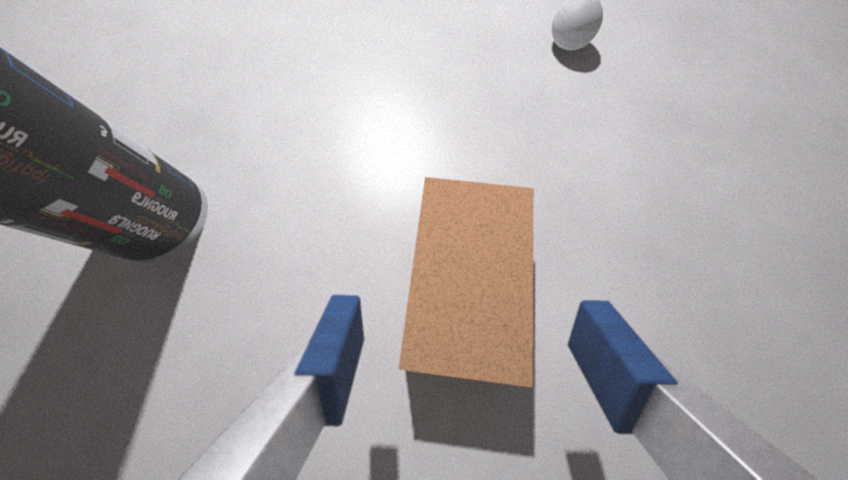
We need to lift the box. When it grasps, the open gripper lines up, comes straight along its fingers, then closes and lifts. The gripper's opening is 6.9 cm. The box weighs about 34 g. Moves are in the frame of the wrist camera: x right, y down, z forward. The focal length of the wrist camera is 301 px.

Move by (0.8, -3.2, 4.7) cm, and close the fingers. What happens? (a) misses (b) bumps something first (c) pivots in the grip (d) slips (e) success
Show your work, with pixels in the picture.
Open fingertips: (400, 228) and (541, 231)
Their height above the table: 1.8 cm
Way in: clear.
The fingers overlap it by 3.0 cm from their tips.
Width at the pads: 5.2 cm
Once gripped, the pads press on it head-on.
Weight: about 34 g
Center of mass: (467, 277)
The pads can hold that.
Answer: e
